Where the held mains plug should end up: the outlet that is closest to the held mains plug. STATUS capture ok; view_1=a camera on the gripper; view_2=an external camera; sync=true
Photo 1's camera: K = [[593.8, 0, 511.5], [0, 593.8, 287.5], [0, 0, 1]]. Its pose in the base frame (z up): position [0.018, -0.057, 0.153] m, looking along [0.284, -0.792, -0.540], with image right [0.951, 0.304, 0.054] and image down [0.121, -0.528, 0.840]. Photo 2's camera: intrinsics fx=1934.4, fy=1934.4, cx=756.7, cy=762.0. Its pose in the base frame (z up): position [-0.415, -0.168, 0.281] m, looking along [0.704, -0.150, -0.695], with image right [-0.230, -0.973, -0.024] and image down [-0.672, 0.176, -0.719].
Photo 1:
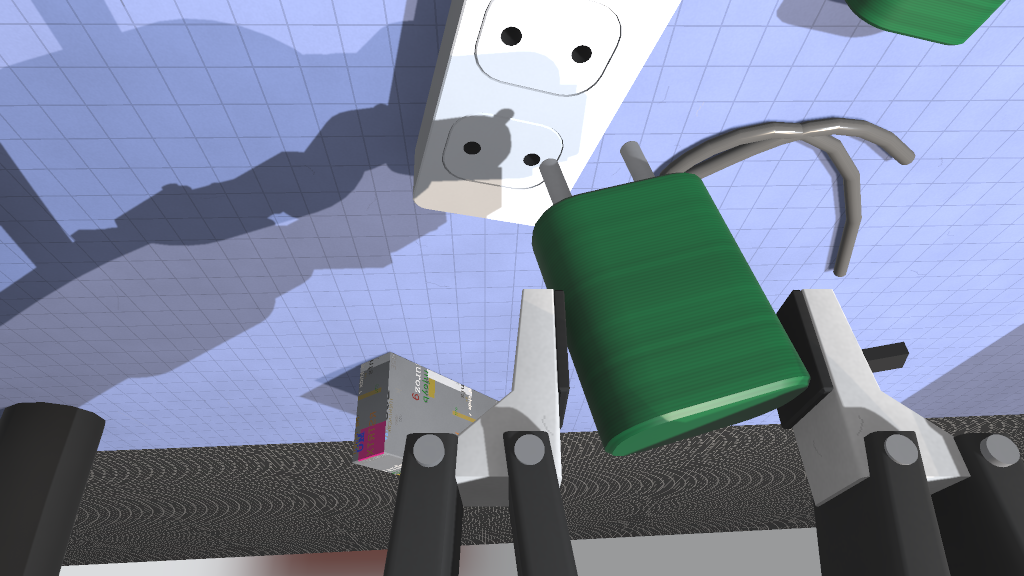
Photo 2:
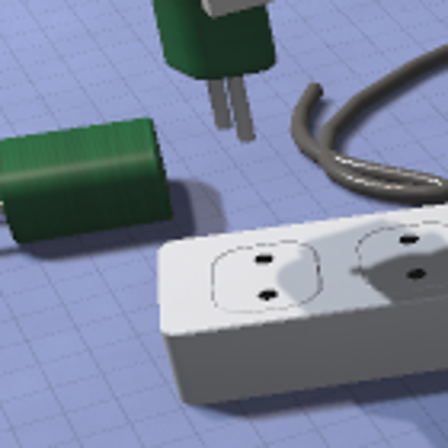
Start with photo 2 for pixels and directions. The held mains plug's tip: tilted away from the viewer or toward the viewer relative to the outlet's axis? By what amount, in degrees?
14° toward
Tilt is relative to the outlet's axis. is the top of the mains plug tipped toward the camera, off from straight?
no
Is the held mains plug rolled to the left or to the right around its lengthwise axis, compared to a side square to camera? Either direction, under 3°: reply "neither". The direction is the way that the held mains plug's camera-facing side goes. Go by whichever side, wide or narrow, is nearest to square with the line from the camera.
Right
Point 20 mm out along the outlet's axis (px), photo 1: (554, 98)
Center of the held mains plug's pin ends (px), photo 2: (236, 134)
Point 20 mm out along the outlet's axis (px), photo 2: (250, 207)
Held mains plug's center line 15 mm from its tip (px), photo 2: (223, 73)
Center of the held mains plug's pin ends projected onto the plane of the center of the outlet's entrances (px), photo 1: (570, 51)
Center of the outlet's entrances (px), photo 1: (547, 45)
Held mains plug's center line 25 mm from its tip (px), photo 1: (629, 246)
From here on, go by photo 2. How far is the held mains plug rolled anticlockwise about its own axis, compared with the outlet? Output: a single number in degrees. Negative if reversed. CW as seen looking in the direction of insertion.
+18
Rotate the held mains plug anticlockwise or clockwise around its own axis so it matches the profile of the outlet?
Clockwise
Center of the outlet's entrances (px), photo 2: (266, 276)
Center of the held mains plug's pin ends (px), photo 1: (588, 155)
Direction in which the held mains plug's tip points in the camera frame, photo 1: [-0.28, -0.85, 0.46]
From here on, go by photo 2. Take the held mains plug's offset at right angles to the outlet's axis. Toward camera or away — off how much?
6 mm away from the camera.
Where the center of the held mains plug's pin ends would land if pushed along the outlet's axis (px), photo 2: (265, 264)
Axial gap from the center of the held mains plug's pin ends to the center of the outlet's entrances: 37 mm
